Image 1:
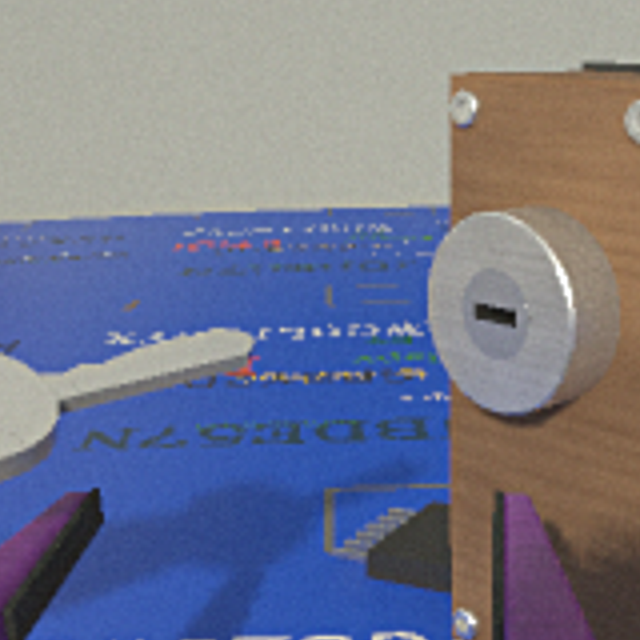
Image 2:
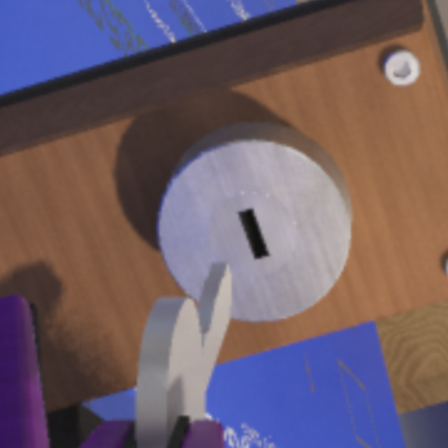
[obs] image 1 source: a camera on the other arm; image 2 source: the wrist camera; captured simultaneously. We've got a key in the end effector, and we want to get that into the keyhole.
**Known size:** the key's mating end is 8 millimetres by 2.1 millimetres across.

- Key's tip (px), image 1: (249, 342)
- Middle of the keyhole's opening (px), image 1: (495, 314)
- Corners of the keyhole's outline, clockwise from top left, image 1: (475, 302), (515, 310), (515, 327), (475, 318)
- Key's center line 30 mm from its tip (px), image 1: (46, 391)
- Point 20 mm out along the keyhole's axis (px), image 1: (394, 337)
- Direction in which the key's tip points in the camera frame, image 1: [0.72, -0.24, 0.66]
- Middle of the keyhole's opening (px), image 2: (253, 234)
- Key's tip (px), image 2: (223, 282)
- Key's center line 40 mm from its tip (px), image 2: (178, 407)
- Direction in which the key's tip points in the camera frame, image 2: [0.01, -0.39, 0.92]
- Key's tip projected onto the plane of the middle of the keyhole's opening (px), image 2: (247, 190)
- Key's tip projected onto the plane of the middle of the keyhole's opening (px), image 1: (461, 298)

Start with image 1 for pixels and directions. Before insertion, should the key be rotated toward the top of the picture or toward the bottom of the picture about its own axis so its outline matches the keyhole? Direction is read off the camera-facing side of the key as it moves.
Up

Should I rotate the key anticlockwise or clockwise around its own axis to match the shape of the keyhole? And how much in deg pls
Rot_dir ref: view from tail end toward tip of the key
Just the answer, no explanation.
Anticlockwise, 16.6°

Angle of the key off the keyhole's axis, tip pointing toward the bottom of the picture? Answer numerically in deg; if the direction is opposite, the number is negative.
-0.8

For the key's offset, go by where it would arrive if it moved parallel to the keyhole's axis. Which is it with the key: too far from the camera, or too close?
Too far from the camera, 6 mm.

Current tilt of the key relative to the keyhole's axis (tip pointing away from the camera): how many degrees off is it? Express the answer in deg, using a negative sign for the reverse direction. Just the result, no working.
-1.9
